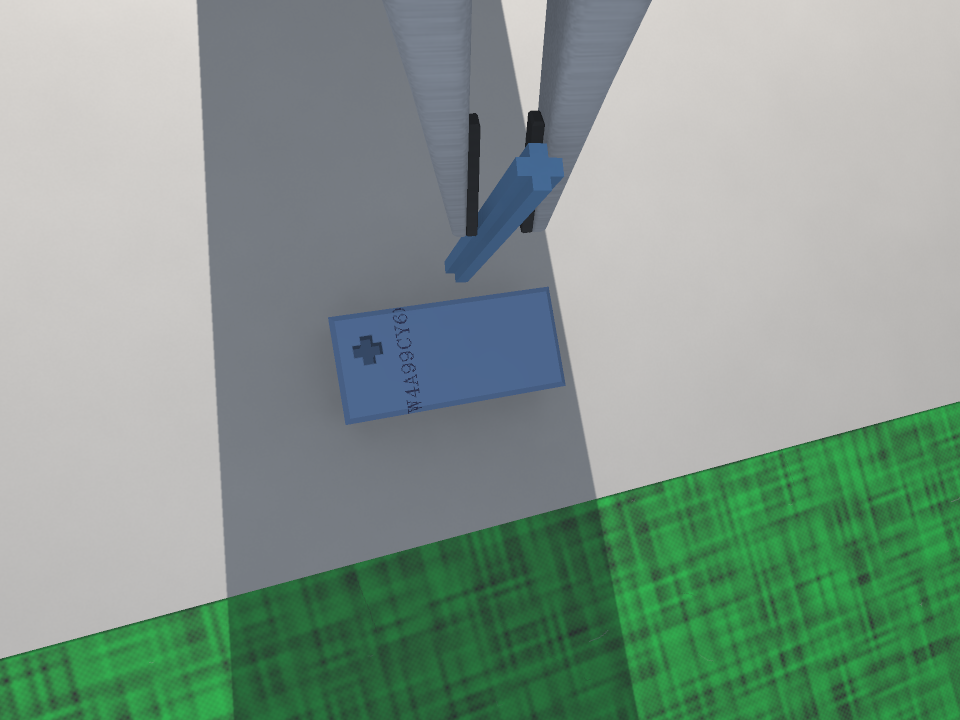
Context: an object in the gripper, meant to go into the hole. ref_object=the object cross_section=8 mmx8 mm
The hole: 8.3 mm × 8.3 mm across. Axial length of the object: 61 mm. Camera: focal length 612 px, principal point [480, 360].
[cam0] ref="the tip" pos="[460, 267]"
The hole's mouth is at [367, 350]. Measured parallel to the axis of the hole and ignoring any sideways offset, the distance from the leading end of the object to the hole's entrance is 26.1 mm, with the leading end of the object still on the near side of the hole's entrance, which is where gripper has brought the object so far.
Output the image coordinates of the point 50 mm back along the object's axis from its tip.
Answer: [519, 193]

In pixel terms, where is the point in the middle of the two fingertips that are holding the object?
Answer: [498, 228]

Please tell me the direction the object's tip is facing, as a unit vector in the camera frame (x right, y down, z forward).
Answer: [-0.24, 0.12, 0.96]

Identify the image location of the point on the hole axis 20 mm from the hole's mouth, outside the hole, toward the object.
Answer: [370, 343]

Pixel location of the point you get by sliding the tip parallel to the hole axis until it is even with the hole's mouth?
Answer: [444, 285]

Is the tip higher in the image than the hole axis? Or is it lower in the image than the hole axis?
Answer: higher

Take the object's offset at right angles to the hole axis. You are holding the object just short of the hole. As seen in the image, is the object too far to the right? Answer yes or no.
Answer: Yes

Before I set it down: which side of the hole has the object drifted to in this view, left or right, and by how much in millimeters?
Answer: Right, 22.3 millimeters

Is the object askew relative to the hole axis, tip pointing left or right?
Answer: left

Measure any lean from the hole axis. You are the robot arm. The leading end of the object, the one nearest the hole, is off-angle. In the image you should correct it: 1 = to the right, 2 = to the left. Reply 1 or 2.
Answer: 1

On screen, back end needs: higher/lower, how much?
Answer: Lower, 3°

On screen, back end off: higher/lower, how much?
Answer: Higher, 3°

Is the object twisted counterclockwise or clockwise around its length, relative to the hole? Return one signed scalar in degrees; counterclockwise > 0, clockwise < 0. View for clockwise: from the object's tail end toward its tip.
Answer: -5

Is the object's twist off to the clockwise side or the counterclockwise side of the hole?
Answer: clockwise
